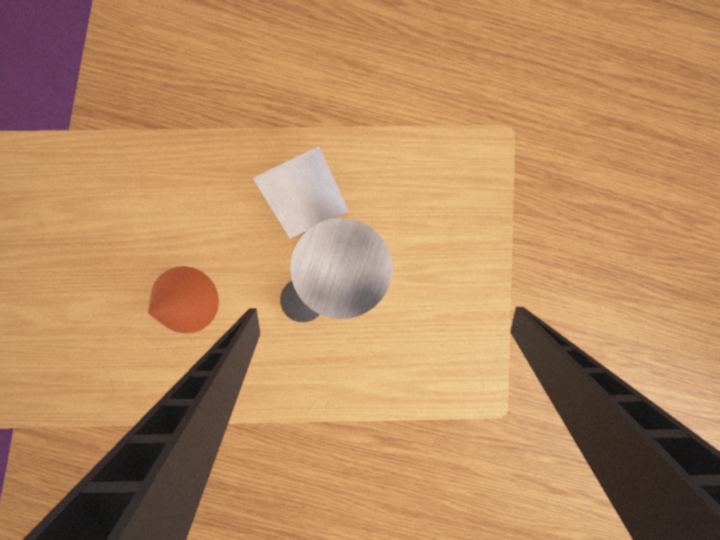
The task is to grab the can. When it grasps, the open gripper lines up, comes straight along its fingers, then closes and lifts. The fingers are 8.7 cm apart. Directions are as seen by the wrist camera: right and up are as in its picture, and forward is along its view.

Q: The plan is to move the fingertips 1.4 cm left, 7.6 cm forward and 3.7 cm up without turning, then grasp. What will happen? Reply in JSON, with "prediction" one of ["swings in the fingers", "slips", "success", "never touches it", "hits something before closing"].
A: {"prediction": "success"}

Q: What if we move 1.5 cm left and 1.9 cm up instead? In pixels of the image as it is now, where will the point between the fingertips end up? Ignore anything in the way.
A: (343, 265)

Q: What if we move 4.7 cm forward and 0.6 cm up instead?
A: (378, 293)
